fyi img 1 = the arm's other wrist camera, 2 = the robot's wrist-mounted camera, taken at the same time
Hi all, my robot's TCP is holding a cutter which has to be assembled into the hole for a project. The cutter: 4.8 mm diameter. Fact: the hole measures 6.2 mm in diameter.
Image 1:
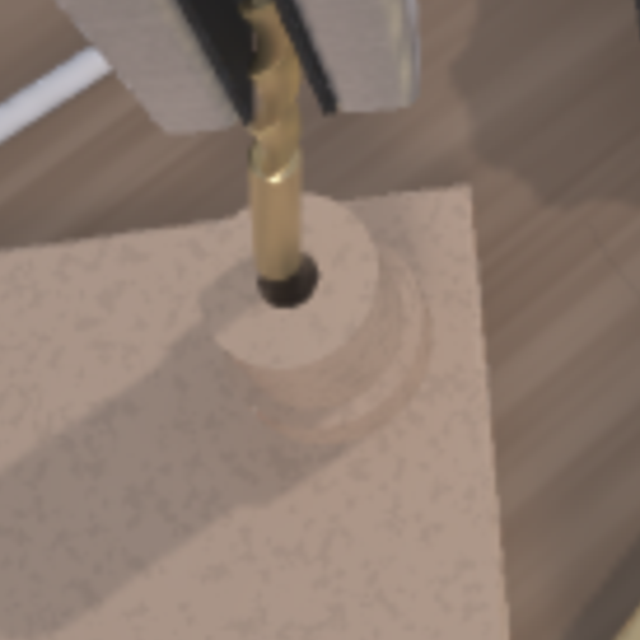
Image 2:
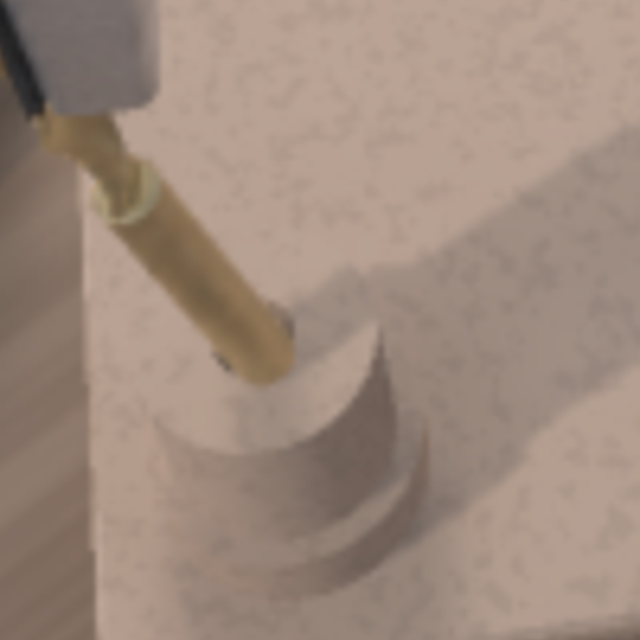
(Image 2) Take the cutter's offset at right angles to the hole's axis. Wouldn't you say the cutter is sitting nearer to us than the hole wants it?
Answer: Yes
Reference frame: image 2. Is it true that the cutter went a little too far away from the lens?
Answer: No
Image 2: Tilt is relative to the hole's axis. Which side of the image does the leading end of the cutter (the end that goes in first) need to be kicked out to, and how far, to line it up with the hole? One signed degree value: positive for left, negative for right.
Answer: 11.1°
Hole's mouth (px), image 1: (288, 279)
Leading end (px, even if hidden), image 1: (277, 258)
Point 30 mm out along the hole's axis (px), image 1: (218, 179)
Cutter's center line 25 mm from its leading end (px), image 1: (274, 170)
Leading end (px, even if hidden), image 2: (266, 358)
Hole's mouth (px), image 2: (253, 336)
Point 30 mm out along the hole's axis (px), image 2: (193, 141)
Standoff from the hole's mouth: 0.05 cm
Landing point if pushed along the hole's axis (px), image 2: (267, 361)
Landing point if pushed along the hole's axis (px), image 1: (279, 260)
